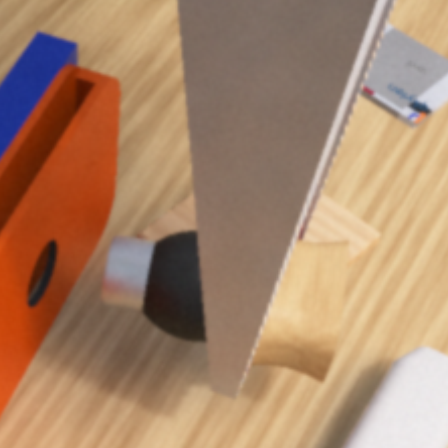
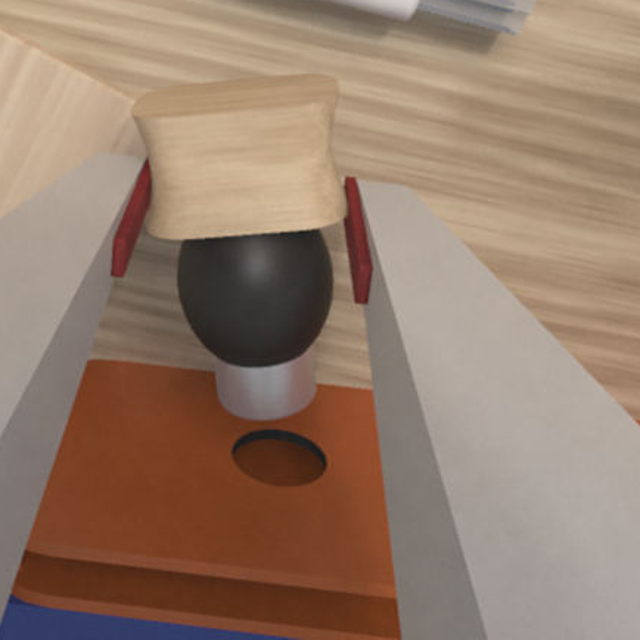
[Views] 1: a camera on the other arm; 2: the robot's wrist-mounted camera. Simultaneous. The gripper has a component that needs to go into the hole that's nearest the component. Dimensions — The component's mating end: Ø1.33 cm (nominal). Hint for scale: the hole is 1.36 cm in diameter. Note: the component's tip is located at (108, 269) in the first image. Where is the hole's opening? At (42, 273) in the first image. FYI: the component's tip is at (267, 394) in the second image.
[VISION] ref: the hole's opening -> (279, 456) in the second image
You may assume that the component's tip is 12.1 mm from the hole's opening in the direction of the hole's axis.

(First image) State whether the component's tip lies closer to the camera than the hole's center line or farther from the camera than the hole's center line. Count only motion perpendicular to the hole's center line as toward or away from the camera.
closer

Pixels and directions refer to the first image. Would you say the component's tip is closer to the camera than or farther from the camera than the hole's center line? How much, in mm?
closer, 1.7 mm

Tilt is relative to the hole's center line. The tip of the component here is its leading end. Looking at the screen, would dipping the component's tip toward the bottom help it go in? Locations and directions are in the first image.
No

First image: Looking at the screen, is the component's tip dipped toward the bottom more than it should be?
Yes

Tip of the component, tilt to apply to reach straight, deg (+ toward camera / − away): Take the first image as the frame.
-7°

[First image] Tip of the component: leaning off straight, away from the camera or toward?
Toward
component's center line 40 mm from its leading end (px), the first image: (326, 309)
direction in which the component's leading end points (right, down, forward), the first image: [-0.98, -0.19, 0.11]
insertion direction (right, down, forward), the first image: [-0.91, -0.34, 0.22]
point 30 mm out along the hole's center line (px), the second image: (303, 261)
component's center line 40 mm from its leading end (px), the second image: (236, 107)
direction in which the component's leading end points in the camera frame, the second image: [0.11, 0.96, 0.24]
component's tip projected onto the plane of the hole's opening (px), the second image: (258, 472)
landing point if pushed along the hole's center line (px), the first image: (48, 248)

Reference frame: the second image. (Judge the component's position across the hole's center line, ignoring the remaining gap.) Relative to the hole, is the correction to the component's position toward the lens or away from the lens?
Away from the lens

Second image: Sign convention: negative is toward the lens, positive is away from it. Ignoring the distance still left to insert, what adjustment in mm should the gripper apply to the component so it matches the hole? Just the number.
4.4

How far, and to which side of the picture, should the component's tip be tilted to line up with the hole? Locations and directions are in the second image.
11° to the left

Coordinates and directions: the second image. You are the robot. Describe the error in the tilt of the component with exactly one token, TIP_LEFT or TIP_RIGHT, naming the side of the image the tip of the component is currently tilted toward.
TIP_RIGHT
